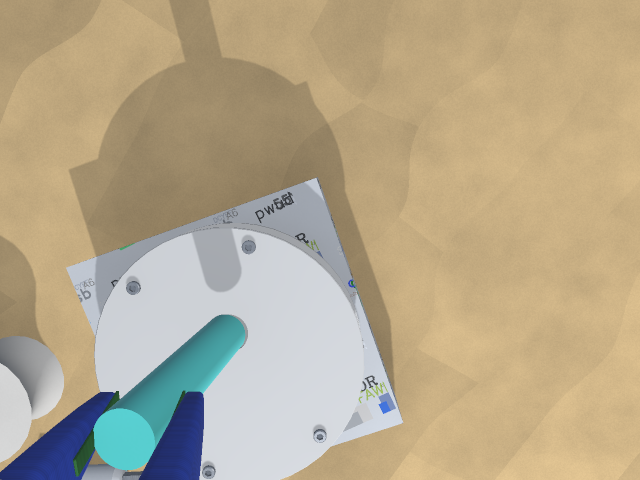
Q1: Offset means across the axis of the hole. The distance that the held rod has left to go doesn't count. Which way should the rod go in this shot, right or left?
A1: It should go left.
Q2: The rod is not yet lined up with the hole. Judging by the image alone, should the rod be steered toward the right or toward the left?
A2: Toward the left
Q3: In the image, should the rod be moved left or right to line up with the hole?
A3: Left
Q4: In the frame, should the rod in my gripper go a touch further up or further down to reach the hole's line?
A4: down
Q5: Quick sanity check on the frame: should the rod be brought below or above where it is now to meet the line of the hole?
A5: Below
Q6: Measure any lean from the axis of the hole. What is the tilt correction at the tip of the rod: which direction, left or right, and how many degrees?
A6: Left, 5.9°
